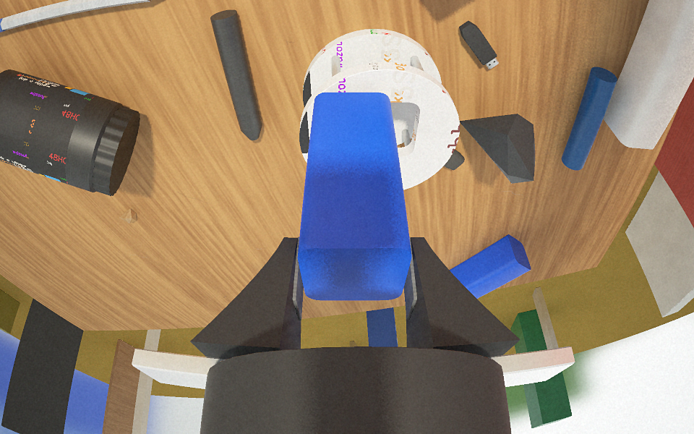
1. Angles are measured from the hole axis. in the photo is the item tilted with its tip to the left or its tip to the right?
right
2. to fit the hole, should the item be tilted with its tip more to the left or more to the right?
left
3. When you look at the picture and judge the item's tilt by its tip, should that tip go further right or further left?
The tip should go further left.
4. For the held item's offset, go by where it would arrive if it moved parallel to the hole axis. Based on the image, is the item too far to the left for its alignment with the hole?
Yes
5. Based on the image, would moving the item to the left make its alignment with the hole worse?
Yes
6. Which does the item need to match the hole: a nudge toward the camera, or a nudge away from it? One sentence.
It needs a nudge away from the camera.
